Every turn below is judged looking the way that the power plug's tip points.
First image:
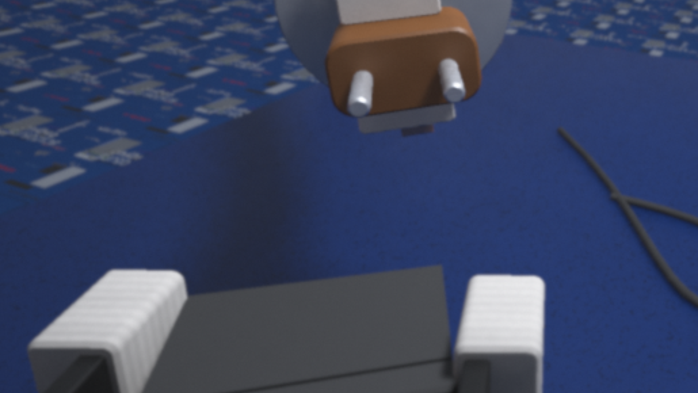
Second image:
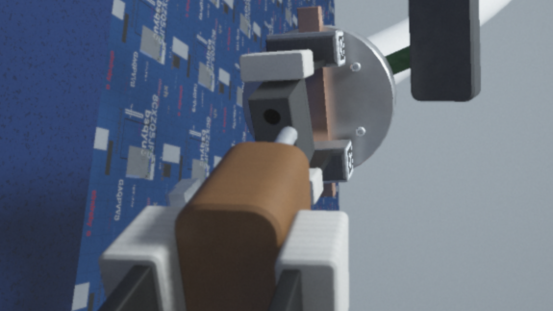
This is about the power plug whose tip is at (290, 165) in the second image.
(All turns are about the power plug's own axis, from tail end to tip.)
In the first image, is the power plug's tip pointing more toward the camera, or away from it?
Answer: toward

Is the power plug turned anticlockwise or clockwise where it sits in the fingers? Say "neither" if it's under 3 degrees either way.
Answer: neither
